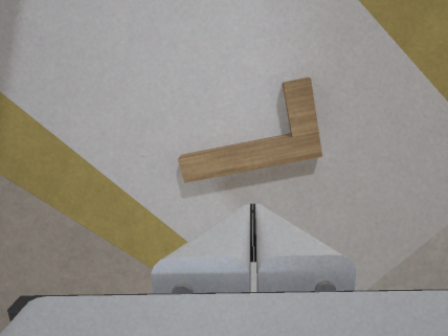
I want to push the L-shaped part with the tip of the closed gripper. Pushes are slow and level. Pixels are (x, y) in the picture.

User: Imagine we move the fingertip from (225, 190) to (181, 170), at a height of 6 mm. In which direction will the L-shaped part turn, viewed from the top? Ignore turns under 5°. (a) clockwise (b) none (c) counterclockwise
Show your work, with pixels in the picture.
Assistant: In the picture, it goes mostly left.
The center of mass is at (263, 143).
The push's line passes below the center of mass.
Pushing left, below the center of mass, turns it clockwise.
Answer: a
